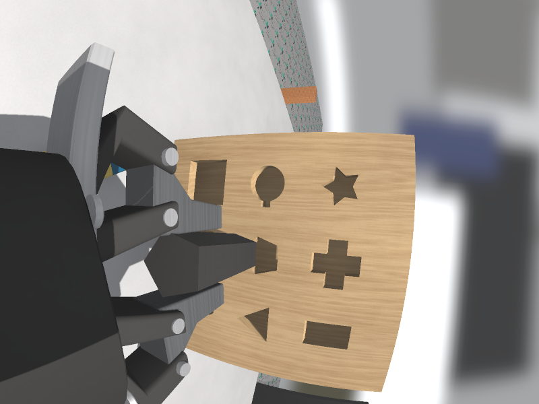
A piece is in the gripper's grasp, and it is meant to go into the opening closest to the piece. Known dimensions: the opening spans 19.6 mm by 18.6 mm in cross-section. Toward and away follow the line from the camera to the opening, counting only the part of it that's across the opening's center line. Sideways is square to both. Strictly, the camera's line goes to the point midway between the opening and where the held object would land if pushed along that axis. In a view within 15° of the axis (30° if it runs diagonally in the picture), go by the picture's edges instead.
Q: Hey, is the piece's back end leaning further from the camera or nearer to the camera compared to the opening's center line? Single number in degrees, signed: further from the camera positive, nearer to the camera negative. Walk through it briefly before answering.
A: Tip at (239, 252)
50 mm back along its center line: (190, 262)
If it were straight, that would be at (170, 269)
The difference has a component of 19.4 px nearer to the camera
At about 2.42 px/mm, that's 19.4 / 2.42 = 8.0 mm
Its back end leans asin(8.0 / 50) = 9° that way, so its tip points further from the camera
=> -9

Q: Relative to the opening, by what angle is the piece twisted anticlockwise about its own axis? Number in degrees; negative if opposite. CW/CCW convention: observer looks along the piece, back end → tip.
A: 3

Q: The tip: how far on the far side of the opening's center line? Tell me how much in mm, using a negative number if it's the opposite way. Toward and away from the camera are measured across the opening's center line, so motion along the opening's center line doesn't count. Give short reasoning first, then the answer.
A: Tip at (239, 252), opening at (261, 256)
Gap along the axis ≈ 7.7 mm
Pushed straight in, it lands at (246, 251)
Its miss has a component of 13.0 px further from the camera
Scale that way ≈ 1.81 px/mm
Offset = 13.0 / 1.81 = 7.2 mm
=> 7.2

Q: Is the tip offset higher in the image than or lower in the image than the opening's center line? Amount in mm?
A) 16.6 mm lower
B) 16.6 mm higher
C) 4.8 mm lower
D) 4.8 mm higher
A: D
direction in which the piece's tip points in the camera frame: [0.19, 0.13, 0.97]
